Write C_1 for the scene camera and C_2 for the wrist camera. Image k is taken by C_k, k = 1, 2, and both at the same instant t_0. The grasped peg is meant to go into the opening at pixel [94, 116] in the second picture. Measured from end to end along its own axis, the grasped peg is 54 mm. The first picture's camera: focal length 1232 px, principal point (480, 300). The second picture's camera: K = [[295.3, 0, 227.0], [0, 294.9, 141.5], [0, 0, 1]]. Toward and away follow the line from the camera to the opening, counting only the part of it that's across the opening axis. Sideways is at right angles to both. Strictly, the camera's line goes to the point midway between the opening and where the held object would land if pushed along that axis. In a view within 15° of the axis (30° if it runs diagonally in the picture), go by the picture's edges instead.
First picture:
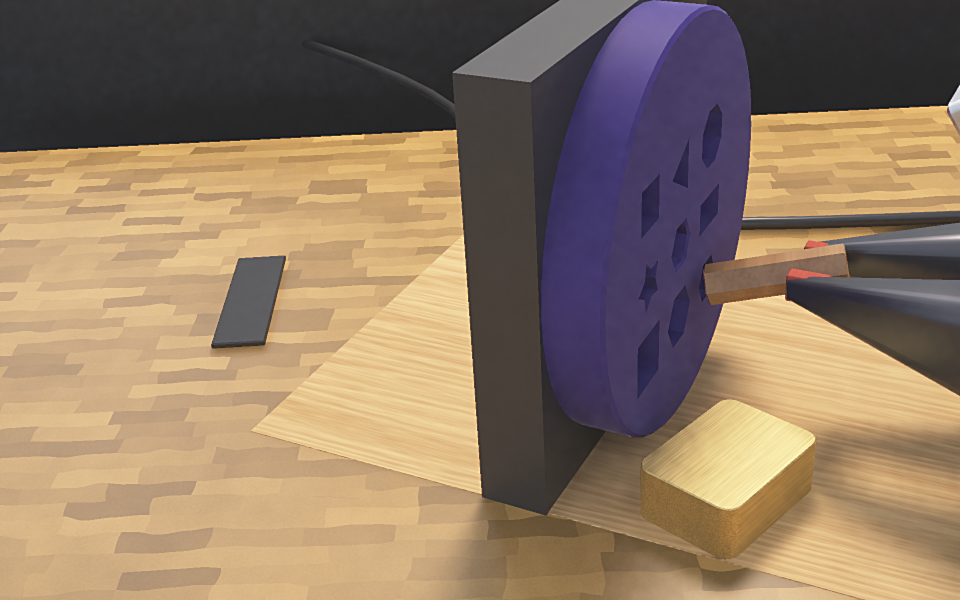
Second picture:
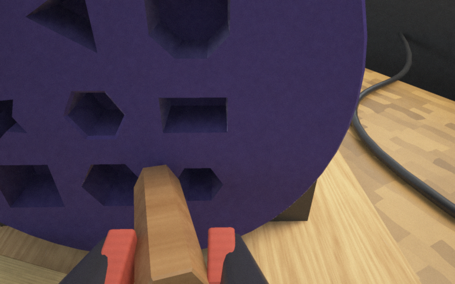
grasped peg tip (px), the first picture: (706, 284)
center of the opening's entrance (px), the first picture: (681, 245)
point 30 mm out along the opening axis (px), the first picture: (759, 259)
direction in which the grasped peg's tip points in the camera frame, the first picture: [-0.94, 0.14, 0.32]
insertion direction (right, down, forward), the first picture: [-0.88, -0.19, 0.43]
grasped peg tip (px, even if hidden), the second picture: (156, 183)
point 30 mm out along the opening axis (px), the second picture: (53, 173)
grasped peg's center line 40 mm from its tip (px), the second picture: (168, 255)
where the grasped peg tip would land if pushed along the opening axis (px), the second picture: (159, 174)
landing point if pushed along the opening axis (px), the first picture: (695, 282)

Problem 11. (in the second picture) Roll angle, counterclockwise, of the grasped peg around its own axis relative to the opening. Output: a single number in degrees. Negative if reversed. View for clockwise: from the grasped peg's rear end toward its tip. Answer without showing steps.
0

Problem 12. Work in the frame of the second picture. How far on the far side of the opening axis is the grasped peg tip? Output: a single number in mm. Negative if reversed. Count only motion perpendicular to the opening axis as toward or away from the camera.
14.0

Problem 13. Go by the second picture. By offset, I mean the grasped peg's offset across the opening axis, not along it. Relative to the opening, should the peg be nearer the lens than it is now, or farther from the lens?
Nearer

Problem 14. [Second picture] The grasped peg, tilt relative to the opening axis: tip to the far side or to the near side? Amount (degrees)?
far side, 19°

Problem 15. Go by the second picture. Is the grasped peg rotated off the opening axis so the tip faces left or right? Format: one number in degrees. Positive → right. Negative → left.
-7

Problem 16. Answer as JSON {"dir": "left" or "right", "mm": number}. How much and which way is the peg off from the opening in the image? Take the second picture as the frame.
{"dir": "right", "mm": 28.2}

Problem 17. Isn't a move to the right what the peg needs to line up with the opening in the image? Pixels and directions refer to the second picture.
No

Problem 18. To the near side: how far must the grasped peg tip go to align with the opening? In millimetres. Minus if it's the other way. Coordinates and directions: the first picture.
28.6

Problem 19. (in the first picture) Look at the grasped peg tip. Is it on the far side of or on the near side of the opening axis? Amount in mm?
far side, 28.6 mm
